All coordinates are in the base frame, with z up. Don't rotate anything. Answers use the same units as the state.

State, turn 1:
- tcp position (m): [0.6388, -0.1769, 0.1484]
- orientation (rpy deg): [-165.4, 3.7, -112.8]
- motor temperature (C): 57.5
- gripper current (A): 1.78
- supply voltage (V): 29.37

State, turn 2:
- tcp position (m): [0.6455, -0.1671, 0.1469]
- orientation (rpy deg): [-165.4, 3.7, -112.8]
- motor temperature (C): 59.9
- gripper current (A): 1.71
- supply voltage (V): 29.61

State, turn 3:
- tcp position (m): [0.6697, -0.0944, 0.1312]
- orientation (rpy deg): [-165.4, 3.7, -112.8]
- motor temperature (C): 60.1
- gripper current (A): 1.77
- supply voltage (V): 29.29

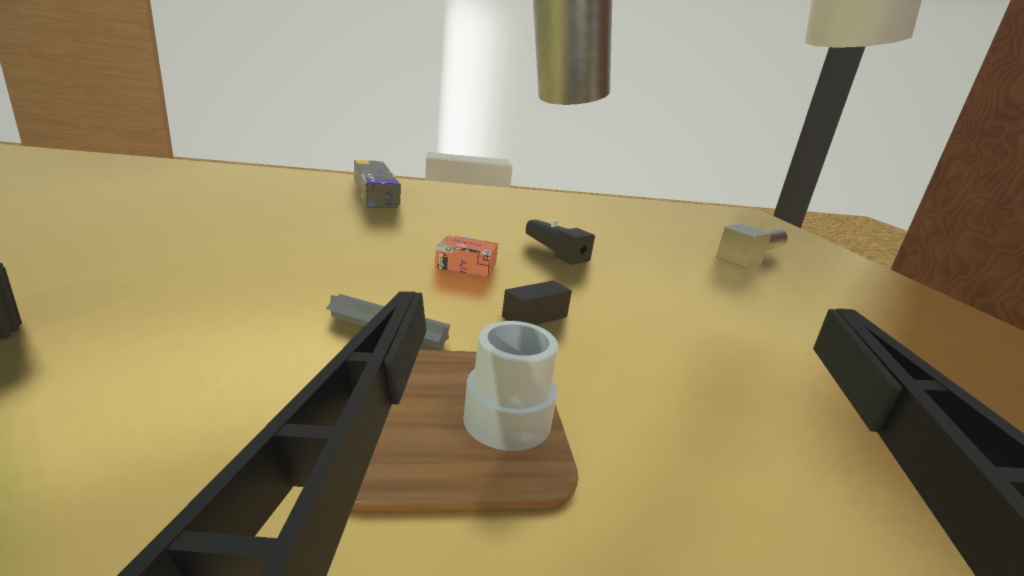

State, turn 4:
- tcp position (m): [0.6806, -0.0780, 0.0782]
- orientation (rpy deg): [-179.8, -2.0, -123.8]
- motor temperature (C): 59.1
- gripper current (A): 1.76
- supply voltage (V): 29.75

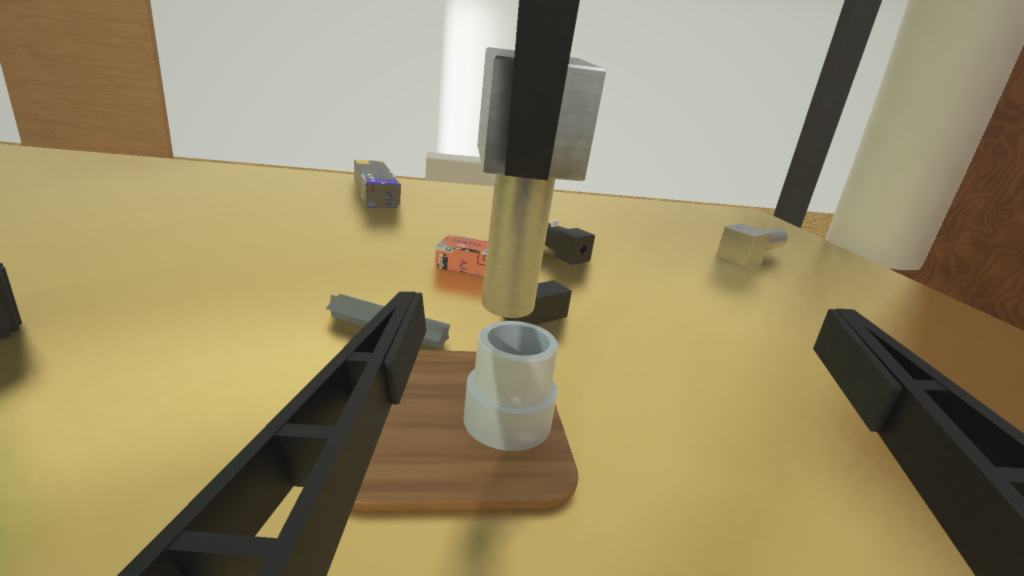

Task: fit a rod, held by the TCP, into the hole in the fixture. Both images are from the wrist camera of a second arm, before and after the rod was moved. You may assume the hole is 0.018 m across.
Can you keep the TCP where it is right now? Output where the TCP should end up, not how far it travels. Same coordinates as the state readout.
[0.6806, -0.0780, 0.0782]
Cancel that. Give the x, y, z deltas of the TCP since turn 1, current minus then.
[0.0418, 0.0989, -0.0702]
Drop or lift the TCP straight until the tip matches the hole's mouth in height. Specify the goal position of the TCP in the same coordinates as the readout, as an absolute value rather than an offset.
[0.6806, -0.0780, 0.0657]
